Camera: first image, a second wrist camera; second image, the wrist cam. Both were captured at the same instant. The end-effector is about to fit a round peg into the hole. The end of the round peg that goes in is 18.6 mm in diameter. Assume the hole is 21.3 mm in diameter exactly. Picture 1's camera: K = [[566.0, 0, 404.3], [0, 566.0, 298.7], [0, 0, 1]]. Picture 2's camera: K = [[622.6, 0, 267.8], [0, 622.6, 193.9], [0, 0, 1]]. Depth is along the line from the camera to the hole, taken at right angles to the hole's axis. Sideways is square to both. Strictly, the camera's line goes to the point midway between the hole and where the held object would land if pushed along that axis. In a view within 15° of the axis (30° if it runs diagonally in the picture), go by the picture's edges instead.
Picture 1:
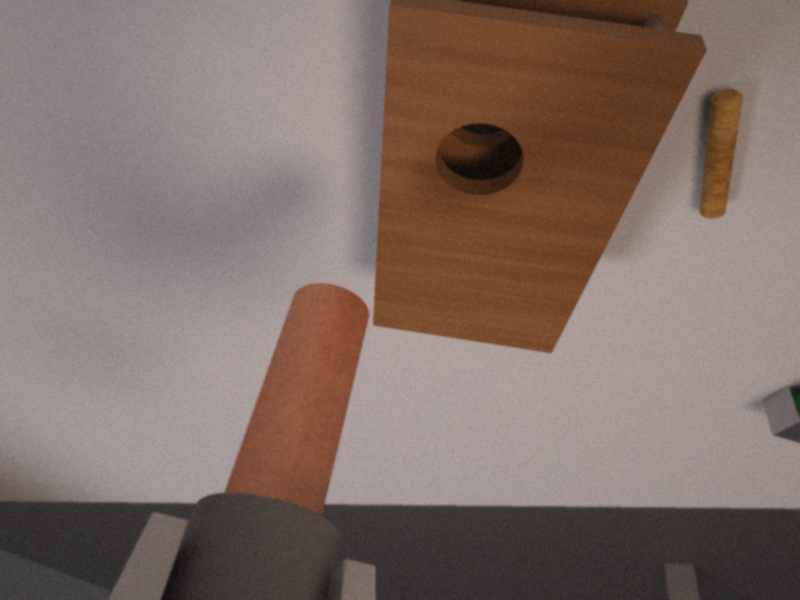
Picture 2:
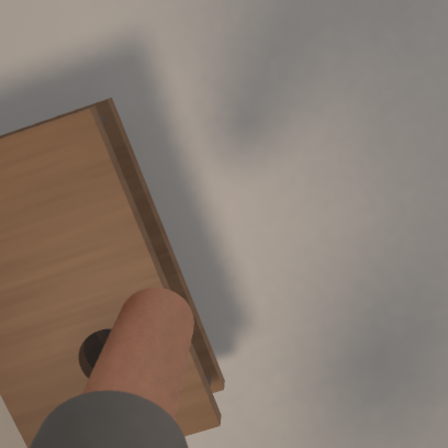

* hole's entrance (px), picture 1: (479, 161)
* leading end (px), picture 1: (331, 308)
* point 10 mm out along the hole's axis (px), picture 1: (476, 187)
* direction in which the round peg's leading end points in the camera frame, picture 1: [0.15, -0.77, 0.62]
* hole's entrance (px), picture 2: (112, 359)
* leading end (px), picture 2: (156, 321)
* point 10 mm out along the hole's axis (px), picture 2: (104, 376)
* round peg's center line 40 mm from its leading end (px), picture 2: (123, 421)
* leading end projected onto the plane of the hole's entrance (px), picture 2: (175, 268)
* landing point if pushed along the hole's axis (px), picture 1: (358, 211)

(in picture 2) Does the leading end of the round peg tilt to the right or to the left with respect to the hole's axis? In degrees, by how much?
left, 1 deg

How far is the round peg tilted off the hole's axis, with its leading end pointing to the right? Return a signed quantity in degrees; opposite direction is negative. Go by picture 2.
-1

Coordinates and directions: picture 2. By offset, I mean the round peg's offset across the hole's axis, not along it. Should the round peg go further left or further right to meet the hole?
left

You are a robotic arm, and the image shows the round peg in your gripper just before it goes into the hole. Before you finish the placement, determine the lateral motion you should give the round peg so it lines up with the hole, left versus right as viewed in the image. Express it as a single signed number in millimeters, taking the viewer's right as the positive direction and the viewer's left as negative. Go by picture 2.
-7 mm

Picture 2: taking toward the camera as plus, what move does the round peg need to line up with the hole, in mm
-36 mm

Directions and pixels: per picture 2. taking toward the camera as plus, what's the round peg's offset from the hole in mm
+36 mm

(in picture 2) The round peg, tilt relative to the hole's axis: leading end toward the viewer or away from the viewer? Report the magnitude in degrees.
0 deg

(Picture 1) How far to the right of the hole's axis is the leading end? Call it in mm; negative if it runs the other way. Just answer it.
-28

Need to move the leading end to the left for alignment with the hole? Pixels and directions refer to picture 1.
no
